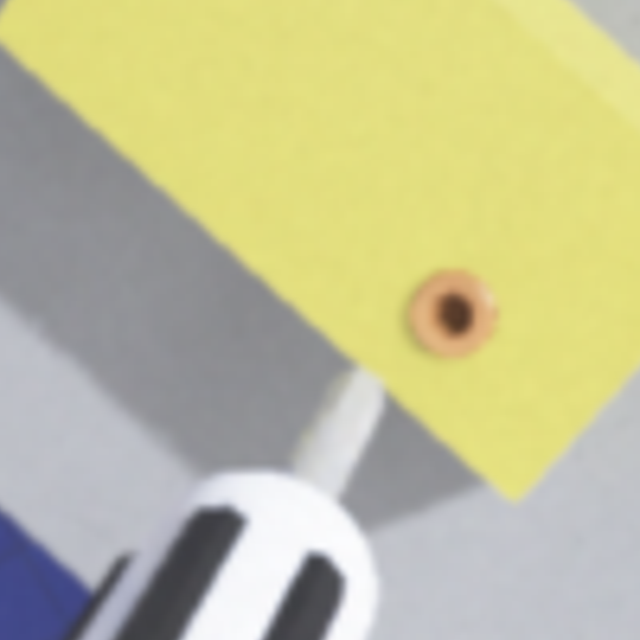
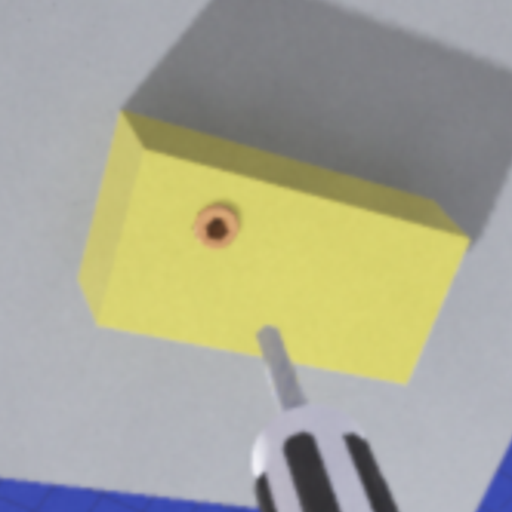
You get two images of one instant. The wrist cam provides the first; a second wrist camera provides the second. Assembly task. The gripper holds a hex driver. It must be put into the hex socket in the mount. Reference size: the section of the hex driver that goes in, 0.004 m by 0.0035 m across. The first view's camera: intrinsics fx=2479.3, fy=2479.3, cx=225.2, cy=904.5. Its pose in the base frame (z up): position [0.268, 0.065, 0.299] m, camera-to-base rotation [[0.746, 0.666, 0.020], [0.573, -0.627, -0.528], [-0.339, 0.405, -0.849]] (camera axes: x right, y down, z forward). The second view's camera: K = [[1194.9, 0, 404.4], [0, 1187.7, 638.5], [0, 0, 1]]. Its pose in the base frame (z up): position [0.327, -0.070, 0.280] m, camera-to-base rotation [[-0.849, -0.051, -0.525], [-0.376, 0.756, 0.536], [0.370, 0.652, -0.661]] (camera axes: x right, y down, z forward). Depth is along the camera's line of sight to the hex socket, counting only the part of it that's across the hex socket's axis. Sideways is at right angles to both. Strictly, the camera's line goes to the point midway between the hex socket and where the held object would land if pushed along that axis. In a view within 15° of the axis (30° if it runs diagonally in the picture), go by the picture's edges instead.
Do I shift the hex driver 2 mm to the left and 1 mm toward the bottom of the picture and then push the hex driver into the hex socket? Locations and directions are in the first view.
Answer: No. Tilt the hex driver's rear end 7° to the left and 6° toward the top of the picture, pivoting on its tip. Roll it 5° clockwise, as seen from its rear end. Then make that move, and slide it straight in.
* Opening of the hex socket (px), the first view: (451, 315)
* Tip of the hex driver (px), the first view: (359, 391)
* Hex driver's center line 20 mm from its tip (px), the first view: (305, 493)
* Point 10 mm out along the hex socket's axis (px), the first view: (419, 340)
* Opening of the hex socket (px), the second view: (217, 229)
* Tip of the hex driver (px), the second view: (268, 335)
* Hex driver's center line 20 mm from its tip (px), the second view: (290, 400)
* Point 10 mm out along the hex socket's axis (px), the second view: (234, 255)
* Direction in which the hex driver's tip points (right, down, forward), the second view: [-0.24, -0.63, 0.74]
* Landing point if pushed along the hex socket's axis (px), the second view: (209, 240)
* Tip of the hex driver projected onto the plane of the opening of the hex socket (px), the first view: (473, 302)
